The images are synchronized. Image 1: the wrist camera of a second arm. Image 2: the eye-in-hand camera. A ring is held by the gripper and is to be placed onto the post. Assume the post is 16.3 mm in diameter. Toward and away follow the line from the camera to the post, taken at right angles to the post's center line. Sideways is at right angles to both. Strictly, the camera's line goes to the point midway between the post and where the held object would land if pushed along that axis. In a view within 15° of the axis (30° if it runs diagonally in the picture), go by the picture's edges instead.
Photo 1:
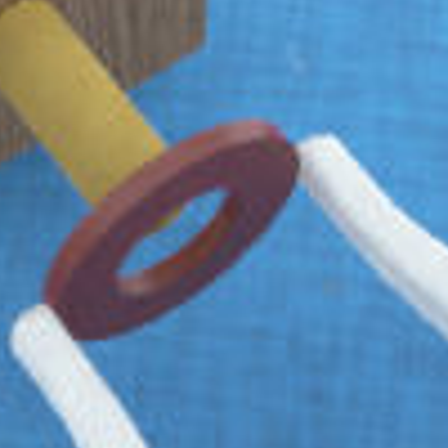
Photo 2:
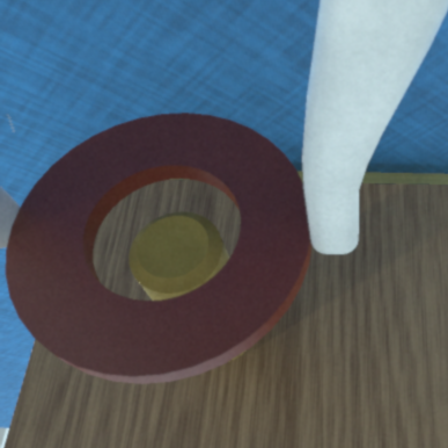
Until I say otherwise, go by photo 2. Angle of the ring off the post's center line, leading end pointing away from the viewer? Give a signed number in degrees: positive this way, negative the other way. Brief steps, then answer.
If it were straight, the ring would be seen about 32° from end-on
It's seen about 32° from end-on
Its rear end leans 32 - 32 = 0°
=> 0

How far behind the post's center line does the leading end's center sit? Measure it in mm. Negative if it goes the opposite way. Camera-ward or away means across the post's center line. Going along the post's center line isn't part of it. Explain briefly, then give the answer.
Photo 2: leading end at (170, 240), post at (173, 246)
Photo 1: leading end at (165, 223), post at (158, 215)
Let g be the gap along the axis, d the offset away from photo 2's camera, and s the offset to the right in photo 2
s ≈ 0.0 mm
In photo 2 it looks 1.0 mm out along the axis: 0.52 g + 0.85 d = 1.0
In photo 1 it looks 1.8 mm out along the axis: 0.92 g + 0.37 d + 0.11 s = 1.8
Solving: g = 2.0 mm, d = 0.0 mm
=> 0.0
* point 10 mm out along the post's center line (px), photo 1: (193, 259)
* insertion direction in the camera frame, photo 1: [-0.58, -0.73, 0.38]
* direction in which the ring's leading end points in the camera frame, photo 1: [-0.58, -0.73, 0.38]
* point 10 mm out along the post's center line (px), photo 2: (156, 217)
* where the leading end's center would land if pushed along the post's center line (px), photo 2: (173, 246)
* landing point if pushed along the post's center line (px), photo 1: (158, 215)

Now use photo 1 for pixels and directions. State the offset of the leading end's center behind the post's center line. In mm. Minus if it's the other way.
0.0

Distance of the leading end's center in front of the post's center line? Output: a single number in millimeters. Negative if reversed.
0.0
